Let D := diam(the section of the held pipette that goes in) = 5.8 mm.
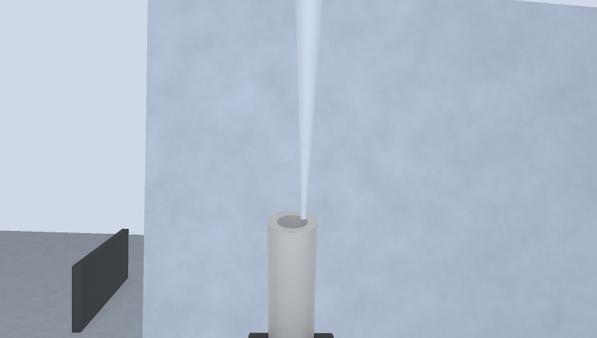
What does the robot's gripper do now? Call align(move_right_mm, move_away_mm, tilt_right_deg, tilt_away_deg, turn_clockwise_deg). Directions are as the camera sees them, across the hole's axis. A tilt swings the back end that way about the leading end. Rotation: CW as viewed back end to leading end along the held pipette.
align(-2.3, 3.6, 0, 0, 0)
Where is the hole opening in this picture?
(292, 221)
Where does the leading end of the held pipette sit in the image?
(303, 218)
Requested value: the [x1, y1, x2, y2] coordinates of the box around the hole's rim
[277, 215, 307, 228]
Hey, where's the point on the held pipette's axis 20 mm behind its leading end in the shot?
(305, 122)
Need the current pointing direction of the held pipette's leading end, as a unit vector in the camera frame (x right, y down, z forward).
[-0.02, 0.95, 0.32]
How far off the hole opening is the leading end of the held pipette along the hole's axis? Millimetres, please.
2.4 mm
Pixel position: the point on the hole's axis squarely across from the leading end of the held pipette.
(292, 211)
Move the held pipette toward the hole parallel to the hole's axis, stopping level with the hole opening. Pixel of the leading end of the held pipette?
(303, 229)
